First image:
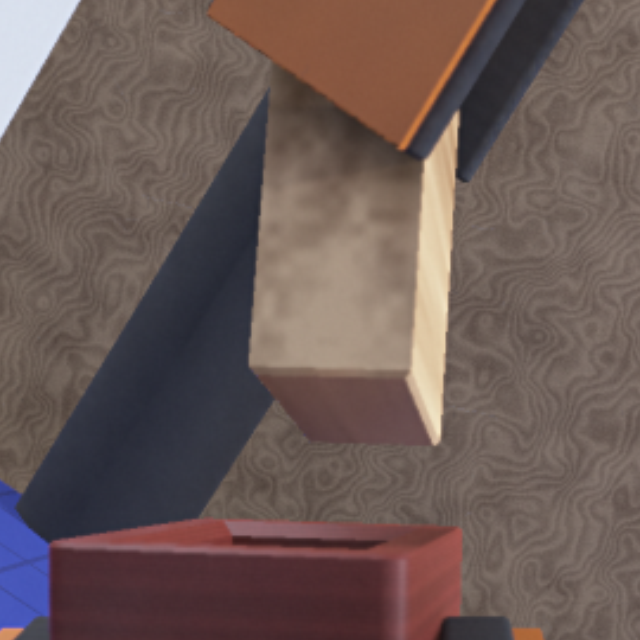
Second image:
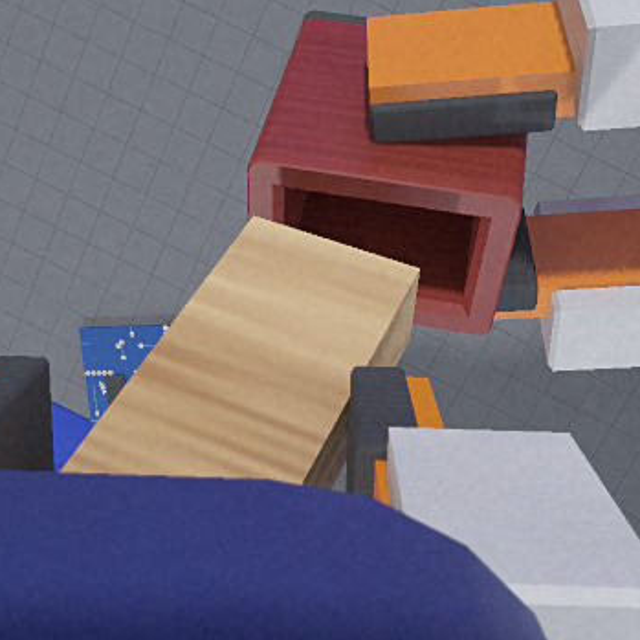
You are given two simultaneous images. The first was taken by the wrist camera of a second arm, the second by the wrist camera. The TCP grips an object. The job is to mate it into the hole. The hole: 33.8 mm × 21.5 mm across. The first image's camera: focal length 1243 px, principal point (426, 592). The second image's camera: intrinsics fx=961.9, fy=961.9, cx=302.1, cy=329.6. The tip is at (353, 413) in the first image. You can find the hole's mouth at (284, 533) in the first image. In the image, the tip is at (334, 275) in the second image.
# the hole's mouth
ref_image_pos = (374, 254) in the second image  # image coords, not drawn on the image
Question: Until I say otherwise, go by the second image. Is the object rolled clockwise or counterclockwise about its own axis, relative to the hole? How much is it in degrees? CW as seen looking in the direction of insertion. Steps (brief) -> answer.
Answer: Across its tip, its midline runs from (260, 251) to (412, 301)
Matched to the hole, that would run from (260, 250) to (412, 302)
So it's rolled about 1° counterclockwise
Answer: Counterclockwise, 1°
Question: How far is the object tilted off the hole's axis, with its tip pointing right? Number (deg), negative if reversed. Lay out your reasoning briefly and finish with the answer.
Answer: Tip at (334, 275)
30 mm back along its center line: (251, 407)
If it were straight, that would be at (297, 420)
The difference has a component of 48.1 px left
At about 6.91 px/mm, that's 48.1 / 6.91 = 7.0 mm
Its back end leans asin(7.0 / 30) = 13° that way, so its tip points right
Answer: 13
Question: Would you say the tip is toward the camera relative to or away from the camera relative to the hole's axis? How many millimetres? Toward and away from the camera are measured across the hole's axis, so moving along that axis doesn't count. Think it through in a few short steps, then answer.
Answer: The second image: tip at (334, 275), hole at (374, 254)
The first image: tip at (353, 413), hole at (284, 533)
Let g be the gap along the axis, d the offset away from the second image's camera, and s the offset to the right in the second image
s ≈ -5.8 mm
In the second image it looks 4.8 mm out along the axis: 0.69 g + 0.72 d + 0.02 s = 4.8
In the first image it looks 13.2 mm out along the axis: 1.0 g + 0.02 d - 0.06 s = 13.2
Solving: g = 13.0 mm, d = -5.6 mm
Answer: Toward, 5.6 mm
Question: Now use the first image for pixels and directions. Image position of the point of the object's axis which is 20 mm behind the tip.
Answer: (364, 238)
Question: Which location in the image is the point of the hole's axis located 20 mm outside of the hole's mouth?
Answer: (286, 343)
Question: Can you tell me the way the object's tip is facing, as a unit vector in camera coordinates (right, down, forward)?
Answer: [-0.06, 0.99, -0.12]
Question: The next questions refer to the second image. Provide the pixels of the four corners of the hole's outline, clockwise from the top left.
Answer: (282, 193), (480, 223), (460, 311), (280, 281)
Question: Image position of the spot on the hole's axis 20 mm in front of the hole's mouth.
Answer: (356, 337)
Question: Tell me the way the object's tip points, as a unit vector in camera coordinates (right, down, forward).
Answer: [0.42, -0.67, 0.61]
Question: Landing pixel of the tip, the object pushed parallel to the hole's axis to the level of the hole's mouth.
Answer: (347, 223)
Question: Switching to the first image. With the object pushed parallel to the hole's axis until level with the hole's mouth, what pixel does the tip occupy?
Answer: (351, 532)
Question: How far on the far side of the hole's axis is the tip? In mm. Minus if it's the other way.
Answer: 3.7
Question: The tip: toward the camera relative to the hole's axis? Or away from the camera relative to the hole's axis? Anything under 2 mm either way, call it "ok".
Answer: Away
